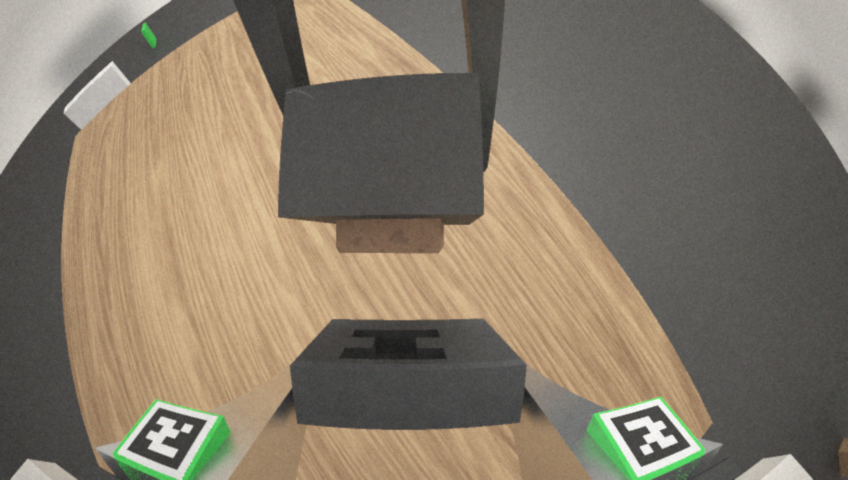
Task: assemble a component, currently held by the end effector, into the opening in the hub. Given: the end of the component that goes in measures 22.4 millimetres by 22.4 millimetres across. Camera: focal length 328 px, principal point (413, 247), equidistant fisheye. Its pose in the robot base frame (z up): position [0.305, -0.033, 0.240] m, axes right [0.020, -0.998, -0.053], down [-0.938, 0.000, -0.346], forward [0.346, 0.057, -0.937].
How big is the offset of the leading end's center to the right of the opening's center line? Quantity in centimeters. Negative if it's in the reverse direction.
0.06

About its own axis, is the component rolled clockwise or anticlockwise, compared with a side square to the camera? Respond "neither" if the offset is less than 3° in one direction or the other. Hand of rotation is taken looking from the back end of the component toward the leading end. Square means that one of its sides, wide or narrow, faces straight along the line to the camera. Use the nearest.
Clockwise

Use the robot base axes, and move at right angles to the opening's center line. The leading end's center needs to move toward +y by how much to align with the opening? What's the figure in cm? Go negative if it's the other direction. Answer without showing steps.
0.06

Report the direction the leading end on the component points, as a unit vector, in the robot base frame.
[-0.93, 0.00, -0.37]

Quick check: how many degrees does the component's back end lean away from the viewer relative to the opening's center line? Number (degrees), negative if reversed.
0

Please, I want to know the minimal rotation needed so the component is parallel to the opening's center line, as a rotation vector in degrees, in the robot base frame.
[0, 0, 0]

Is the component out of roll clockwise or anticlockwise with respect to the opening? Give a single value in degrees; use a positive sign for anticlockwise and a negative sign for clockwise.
-8

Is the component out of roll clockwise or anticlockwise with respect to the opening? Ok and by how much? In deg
Clockwise, 8°

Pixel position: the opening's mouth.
(394, 342)

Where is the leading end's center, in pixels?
(396, 251)

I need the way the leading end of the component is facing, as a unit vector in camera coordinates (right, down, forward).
[0.00, 1.00, 0.03]

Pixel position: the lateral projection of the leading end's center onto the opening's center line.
(393, 251)

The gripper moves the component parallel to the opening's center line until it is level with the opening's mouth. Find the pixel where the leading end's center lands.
(396, 342)
